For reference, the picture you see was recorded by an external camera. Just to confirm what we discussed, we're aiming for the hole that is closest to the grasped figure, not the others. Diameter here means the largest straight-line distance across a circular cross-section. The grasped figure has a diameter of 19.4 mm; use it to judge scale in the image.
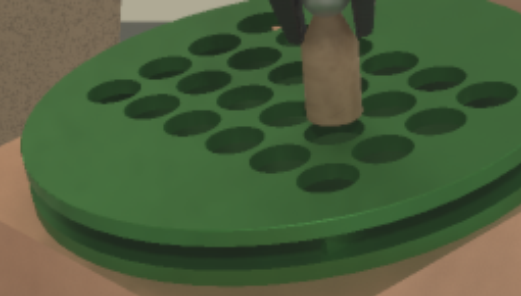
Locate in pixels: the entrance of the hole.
(334, 130)

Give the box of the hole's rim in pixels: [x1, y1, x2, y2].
[303, 117, 364, 144]

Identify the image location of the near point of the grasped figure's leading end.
(335, 126)

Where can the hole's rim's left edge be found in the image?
(303, 135)

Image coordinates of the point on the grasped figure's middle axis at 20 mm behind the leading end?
(330, 60)

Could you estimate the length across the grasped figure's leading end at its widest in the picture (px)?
53

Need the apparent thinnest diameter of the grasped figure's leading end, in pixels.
23

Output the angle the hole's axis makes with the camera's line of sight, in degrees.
64.9

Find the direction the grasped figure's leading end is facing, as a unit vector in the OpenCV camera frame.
[0.11, 0.79, 0.61]

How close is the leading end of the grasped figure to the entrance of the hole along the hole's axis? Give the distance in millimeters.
3.0 mm

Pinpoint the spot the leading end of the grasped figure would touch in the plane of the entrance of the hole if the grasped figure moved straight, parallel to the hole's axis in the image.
(335, 122)

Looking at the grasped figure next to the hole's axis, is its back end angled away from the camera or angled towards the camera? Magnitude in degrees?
0.4 deg towards

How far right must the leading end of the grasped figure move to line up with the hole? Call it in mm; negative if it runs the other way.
-0.8

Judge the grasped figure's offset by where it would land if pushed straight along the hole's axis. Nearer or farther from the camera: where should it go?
nearer

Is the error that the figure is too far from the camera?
Yes

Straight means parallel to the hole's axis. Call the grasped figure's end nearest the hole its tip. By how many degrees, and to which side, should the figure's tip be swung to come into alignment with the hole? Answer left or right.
2.7 degrees, right

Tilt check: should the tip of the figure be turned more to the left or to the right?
right
